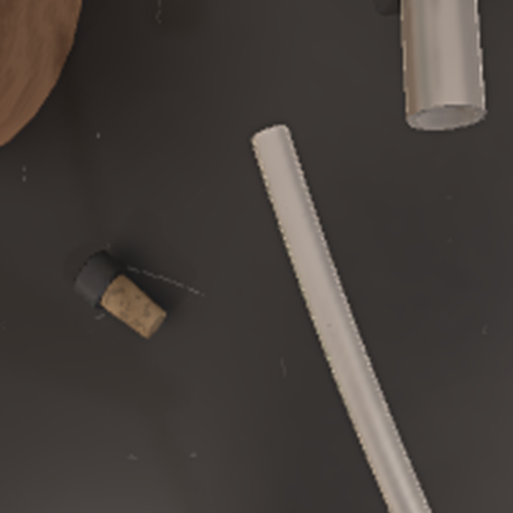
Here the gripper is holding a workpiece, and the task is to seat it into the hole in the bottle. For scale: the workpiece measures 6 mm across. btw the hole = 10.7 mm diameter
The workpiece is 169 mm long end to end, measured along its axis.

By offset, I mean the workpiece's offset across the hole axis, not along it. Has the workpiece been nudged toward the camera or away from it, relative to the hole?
Toward it
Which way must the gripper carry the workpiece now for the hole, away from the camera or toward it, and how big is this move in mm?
Away from the camera, 10.0 mm.
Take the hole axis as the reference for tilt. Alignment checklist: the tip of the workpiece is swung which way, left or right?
left
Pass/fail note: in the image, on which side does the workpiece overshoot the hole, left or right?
Left
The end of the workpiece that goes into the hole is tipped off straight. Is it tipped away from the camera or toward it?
toward
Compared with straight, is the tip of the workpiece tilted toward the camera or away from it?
The tip is tilted 3° toward the camera.
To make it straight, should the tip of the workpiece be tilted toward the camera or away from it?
The tip should be tilted 3° away from the camera.
